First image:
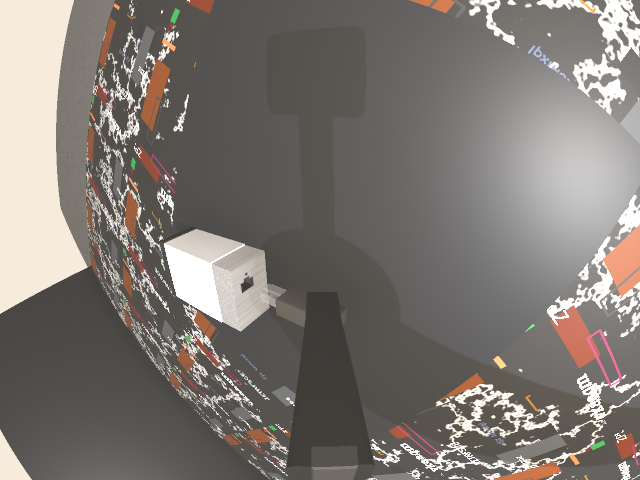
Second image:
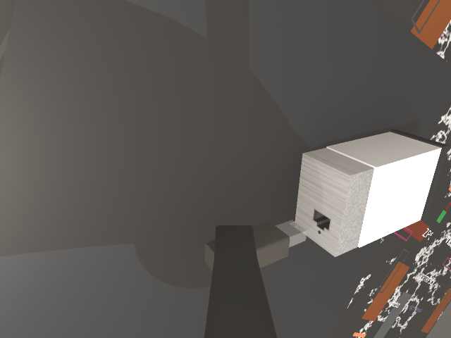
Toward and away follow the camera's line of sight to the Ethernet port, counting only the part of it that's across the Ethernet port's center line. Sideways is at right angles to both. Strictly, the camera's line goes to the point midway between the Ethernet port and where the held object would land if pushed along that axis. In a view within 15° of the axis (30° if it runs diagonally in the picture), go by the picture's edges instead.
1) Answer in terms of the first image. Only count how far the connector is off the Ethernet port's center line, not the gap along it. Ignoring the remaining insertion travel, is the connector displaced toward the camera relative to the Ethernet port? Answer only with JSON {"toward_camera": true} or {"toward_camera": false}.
{"toward_camera": true}

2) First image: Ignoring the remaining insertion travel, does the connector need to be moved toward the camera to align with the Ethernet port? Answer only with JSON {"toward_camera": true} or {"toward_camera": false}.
{"toward_camera": false}

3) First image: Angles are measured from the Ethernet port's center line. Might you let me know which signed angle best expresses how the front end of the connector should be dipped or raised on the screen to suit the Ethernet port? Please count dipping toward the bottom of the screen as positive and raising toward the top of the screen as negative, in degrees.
+2°

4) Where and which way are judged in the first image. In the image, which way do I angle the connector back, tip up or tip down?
Tip down
